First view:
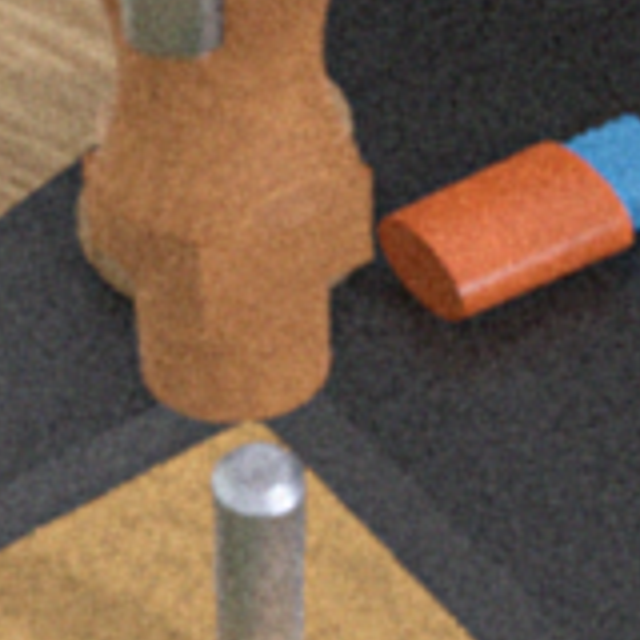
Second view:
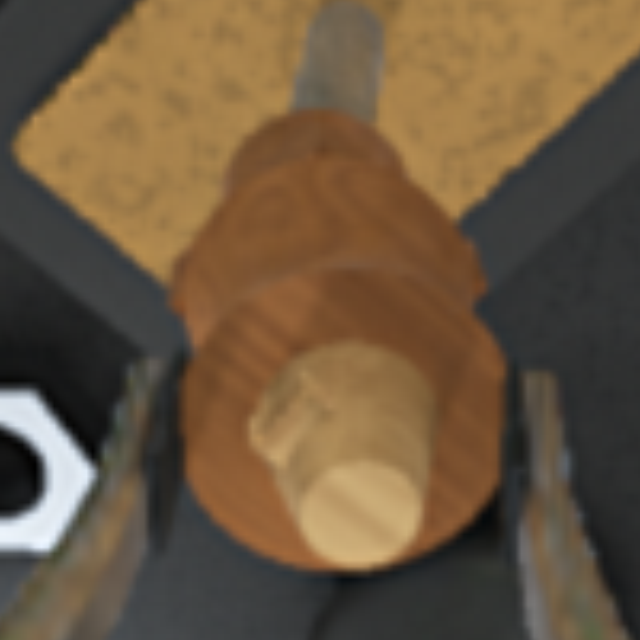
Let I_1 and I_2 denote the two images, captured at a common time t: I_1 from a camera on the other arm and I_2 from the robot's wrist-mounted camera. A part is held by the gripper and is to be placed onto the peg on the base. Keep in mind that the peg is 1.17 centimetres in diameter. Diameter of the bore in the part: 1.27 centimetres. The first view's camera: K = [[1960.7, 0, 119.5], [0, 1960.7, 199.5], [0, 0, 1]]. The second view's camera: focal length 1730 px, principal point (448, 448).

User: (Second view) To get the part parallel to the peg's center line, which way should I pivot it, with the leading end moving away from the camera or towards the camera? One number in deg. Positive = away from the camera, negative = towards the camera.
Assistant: -5
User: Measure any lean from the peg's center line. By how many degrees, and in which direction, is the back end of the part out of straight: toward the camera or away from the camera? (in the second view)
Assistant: 5°, toward the camera
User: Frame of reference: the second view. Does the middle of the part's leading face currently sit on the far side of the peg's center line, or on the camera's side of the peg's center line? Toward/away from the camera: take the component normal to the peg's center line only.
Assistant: camera's side
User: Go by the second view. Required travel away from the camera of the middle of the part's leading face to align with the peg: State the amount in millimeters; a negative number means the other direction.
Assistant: 3.0
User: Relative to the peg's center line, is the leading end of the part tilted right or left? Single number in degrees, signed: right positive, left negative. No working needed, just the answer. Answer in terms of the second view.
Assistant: -6
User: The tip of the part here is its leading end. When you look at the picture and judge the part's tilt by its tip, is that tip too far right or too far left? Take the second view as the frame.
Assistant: The tip is too far left.
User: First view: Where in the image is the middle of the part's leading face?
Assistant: (235, 363)
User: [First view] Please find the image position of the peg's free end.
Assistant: (259, 467)
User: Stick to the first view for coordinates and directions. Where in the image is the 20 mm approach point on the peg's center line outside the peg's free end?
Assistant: (259, 354)
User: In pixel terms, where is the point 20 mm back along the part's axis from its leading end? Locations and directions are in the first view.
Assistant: (227, 224)
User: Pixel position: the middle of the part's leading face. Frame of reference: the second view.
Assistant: (316, 201)
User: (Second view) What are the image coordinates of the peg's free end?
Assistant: (322, 168)
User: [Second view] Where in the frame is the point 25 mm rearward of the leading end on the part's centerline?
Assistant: (328, 284)
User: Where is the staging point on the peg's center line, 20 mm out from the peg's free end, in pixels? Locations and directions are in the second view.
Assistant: (310, 234)
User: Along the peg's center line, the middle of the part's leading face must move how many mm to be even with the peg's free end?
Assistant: 17.4 mm
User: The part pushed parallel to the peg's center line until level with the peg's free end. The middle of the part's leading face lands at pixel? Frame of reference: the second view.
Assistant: (326, 145)
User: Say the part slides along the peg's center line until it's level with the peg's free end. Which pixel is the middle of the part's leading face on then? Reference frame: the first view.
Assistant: (236, 460)
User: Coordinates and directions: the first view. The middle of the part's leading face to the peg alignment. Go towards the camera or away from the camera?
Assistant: towards
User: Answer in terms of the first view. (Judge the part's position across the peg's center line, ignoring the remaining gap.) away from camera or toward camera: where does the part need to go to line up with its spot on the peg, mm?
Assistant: toward camera, 1.1 mm
